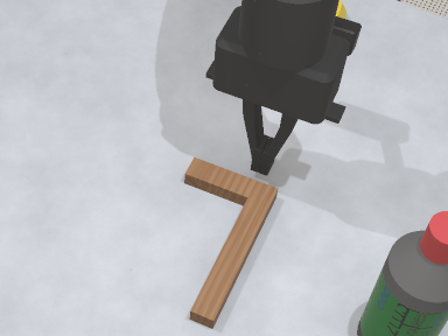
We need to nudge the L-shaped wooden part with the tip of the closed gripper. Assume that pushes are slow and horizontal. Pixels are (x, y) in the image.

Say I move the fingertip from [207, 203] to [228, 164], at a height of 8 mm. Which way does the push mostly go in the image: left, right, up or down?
up

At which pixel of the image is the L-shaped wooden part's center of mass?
[230, 230]

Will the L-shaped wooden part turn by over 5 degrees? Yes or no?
Yes
